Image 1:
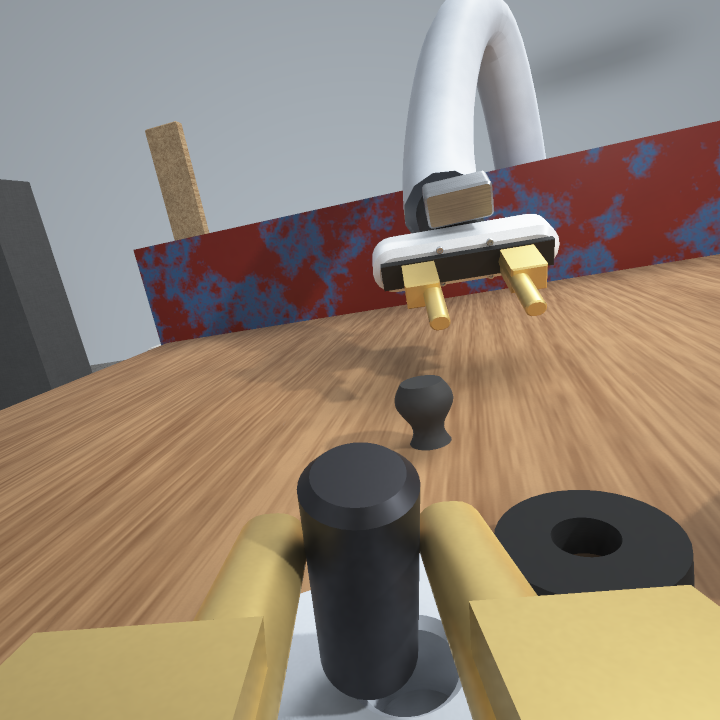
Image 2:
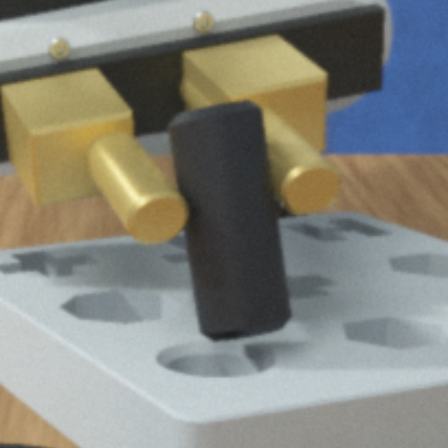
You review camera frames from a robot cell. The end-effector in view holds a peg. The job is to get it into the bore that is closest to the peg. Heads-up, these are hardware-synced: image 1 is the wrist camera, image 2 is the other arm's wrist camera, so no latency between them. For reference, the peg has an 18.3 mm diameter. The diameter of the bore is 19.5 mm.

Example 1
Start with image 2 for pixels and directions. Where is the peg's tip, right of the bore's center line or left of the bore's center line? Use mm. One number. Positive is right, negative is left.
5.9

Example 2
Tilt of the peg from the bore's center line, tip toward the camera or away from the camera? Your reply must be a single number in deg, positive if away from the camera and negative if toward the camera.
-12

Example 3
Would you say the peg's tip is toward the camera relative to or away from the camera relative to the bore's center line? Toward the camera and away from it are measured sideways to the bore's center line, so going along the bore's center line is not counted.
away

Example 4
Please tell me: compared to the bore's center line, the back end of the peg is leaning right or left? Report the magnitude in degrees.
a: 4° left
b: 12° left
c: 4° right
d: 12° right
b

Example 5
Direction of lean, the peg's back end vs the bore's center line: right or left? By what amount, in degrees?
12° left
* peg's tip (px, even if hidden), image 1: (369, 653)
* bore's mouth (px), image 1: (406, 660)
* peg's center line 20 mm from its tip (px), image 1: (364, 582)
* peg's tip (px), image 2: (247, 334)
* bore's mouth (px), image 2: (215, 358)
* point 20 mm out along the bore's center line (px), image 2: (220, 258)
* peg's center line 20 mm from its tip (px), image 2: (231, 232)
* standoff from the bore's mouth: 4.2 mm
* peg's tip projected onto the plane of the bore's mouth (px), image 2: (245, 355)
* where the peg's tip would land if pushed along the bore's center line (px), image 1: (373, 671)

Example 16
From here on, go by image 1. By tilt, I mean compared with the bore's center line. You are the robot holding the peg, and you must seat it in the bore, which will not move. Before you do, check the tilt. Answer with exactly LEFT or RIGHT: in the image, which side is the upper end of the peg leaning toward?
RIGHT

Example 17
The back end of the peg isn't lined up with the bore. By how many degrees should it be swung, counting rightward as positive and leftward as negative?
-6°
